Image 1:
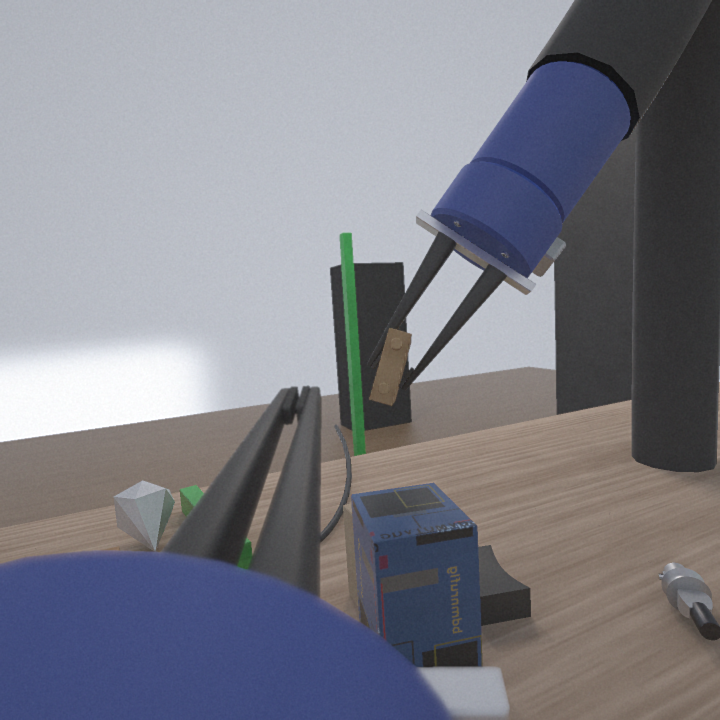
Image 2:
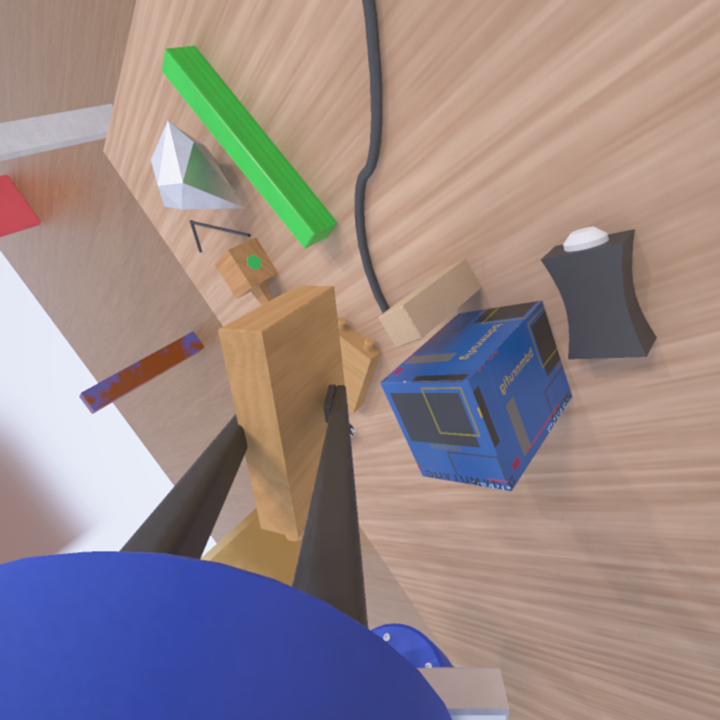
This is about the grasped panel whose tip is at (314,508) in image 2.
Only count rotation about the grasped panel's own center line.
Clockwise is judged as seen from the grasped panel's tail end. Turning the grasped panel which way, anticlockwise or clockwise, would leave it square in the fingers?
Anticlockwise
